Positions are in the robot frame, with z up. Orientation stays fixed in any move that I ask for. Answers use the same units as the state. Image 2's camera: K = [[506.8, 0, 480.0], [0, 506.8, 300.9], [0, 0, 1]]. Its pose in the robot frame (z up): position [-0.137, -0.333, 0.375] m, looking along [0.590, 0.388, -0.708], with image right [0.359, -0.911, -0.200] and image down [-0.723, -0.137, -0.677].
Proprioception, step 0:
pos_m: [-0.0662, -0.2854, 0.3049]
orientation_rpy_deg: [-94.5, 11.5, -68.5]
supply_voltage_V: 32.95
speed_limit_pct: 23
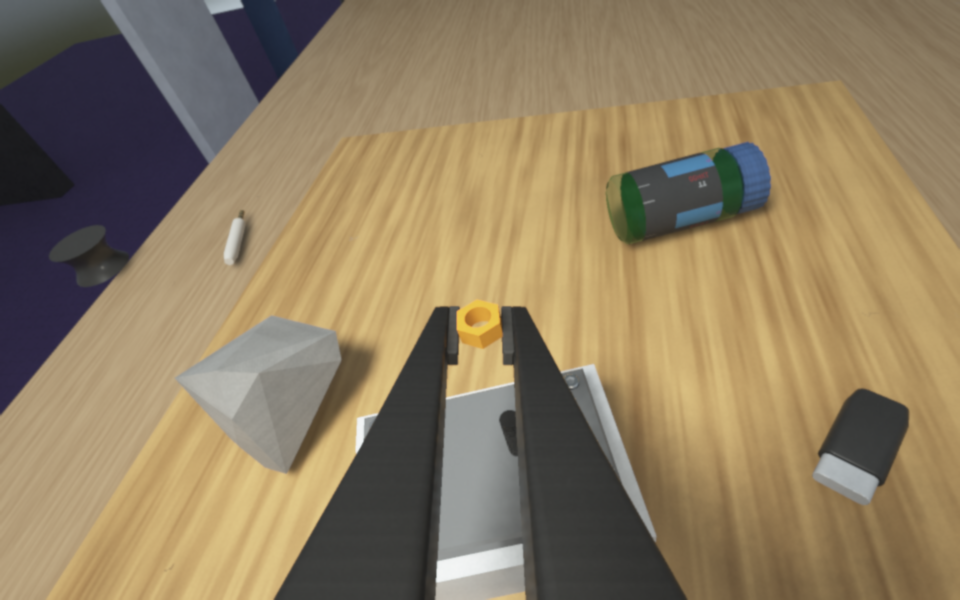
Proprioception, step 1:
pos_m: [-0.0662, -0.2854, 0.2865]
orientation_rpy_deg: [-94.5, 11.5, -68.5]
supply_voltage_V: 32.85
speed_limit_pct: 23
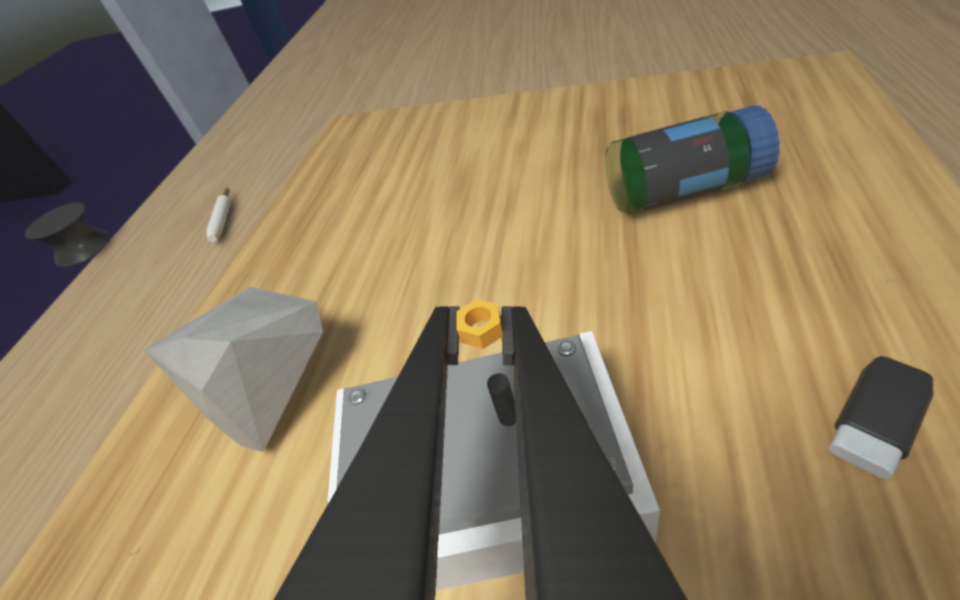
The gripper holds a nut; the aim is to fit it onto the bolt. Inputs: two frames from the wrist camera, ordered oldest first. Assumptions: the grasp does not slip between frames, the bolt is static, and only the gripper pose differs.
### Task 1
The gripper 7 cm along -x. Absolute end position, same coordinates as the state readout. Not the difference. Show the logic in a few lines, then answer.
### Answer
Now at [-0.0662, -0.2854, 0.2865]
Move by [-0.0700, 0.0000, 0.0000]
x: -0.0662 - 0.0700 = -0.1362
y: -0.2854 + 0.0000 = -0.2854
z: 0.2865 + 0.0000 = 0.2865
=> [-0.1362, -0.2854, 0.2865]

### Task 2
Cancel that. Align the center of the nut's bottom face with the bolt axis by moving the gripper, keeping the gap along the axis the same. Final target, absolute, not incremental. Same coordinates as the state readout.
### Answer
[-0.0668, -0.2857, 0.2865]
